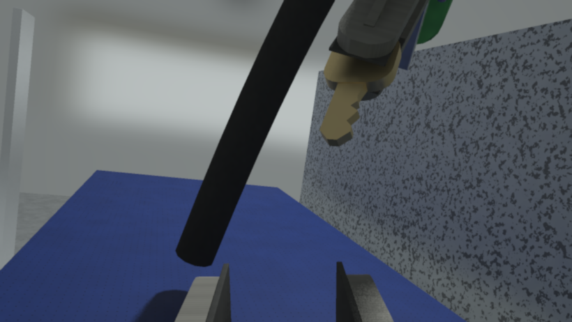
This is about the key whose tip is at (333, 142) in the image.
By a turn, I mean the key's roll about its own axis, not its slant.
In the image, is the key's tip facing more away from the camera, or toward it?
Toward

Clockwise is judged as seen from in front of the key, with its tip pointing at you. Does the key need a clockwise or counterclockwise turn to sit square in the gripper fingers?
Clockwise

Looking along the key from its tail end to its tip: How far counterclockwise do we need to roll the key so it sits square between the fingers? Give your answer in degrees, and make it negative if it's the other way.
18
